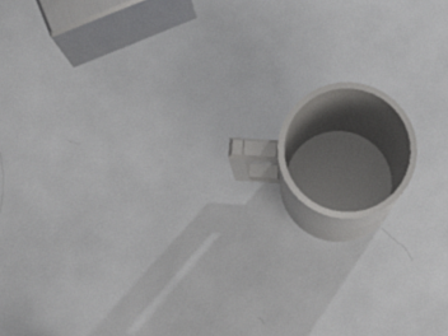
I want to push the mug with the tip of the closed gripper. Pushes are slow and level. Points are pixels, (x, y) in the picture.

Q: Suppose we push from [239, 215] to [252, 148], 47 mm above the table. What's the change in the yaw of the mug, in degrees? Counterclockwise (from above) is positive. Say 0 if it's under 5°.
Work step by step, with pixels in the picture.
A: In the picture, it goes mostly up.
The center of mass is at [331, 169].
The push's line passes left of the center of mass.
Pushing up, left of the center of mass, turns it clockwise.
Answer: -33
